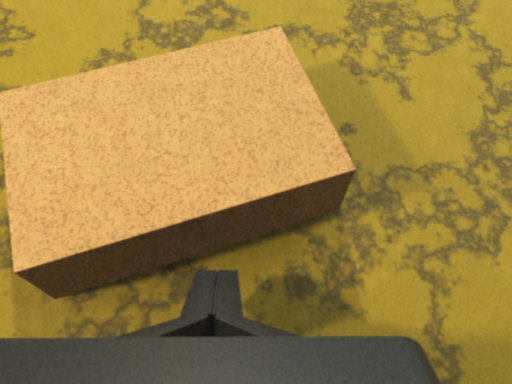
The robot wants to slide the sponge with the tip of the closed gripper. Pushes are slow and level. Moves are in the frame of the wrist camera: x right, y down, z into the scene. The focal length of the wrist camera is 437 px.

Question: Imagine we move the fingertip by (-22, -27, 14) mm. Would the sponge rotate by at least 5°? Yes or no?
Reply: Yes

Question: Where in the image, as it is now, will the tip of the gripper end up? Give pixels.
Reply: (158, 200)
